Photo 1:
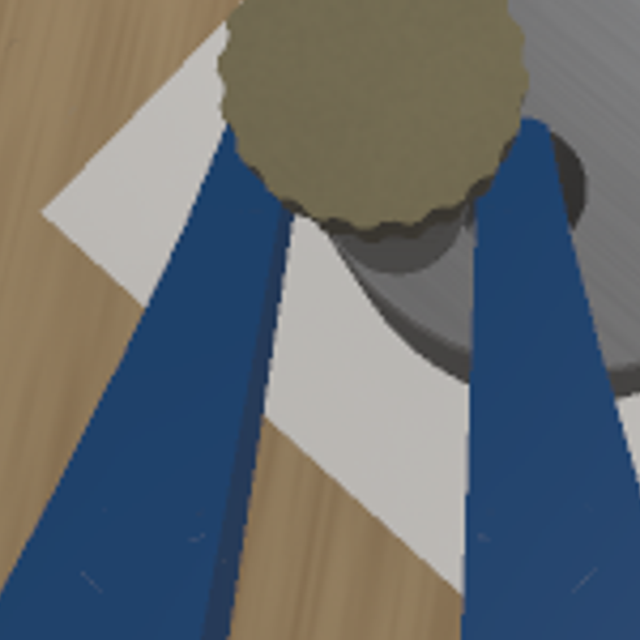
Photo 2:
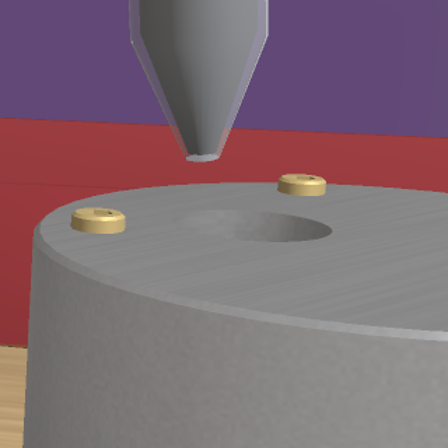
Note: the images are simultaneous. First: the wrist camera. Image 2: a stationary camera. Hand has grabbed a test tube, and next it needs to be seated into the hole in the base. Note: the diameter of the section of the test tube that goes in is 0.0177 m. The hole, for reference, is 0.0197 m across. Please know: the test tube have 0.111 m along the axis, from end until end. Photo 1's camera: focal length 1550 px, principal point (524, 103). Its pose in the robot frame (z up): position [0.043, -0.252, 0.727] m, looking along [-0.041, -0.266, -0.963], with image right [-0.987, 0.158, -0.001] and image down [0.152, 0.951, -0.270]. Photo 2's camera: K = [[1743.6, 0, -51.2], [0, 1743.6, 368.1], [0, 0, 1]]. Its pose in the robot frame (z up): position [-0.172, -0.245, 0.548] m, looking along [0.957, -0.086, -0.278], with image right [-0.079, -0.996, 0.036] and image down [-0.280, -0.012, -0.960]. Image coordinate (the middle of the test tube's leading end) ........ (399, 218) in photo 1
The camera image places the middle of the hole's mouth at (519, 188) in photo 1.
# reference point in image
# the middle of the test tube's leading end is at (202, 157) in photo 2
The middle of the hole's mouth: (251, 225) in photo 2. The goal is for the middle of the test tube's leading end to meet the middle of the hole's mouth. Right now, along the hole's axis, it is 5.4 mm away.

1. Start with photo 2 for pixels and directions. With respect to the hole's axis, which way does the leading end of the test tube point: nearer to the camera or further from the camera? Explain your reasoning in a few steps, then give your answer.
If it were straight, the test tube would be seen about 81° from end-on
It's seen about 77° from end-on
Its rear end leans 81 - 77 = 4° nearer to the camera, so its leading end points further from the camera
Answer: further
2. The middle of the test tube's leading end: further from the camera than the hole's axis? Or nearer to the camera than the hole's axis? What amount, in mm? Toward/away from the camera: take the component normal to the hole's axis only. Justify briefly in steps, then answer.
Photo 2: leading end at (202, 157), hole at (251, 225)
Photo 1: leading end at (399, 218), hole at (519, 188)
Let g be the gap along the axis, d the offset away from photo 2's camera, and s the offset to the right in photo 2
s ≈ -6.9 mm
In photo 2 it looks 8.4 mm out along the axis: 0.98 g + 0.19 d = 8.4
In photo 1 it looks -17.1 mm across the axis (right is positive): -0.99 d + 0.11 s = -17.1
Solving: g = 5.4 mm, d = 16.5 mm
Answer: 16.5 mm further
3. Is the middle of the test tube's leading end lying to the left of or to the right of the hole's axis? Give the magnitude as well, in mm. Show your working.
Leading end at (202, 157), hole at (251, 225)
Gap along the axis ≈ 5.4 mm
Pushed straight in, it lands at (199, 198)
Its miss has a component of 54.2 px to the left
Scale that way ≈ 7.87 px/mm
Offset = 54.2 / 7.87 = 6.9 mm
Answer: 6.9 mm left
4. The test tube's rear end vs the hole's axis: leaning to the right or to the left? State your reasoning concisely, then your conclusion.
Leading end at (202, 157)
10 mm back along its center line: (200, 82)
If it were straight, that would be at (208, 81)
The difference has a component of 7.7 px to the left
At about 7.72 px/mm, that's 7.7 / 7.72 = 1.0 mm
Its rear end leans asin(1.0 / 10) = 6° that way, so its leading end points to the right
Answer: left
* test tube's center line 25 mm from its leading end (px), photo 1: (396, 199)
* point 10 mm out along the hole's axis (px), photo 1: (519, 173)
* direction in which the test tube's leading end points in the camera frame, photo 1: [-0.06, 0.17, 0.98]
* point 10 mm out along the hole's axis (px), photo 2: (258, 144)
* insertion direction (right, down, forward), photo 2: [-0.04, 0.96, 0.28]
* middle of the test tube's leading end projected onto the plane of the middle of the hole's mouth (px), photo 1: (402, 225)
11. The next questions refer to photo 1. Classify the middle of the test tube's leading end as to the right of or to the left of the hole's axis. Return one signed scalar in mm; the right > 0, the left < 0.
-17.0
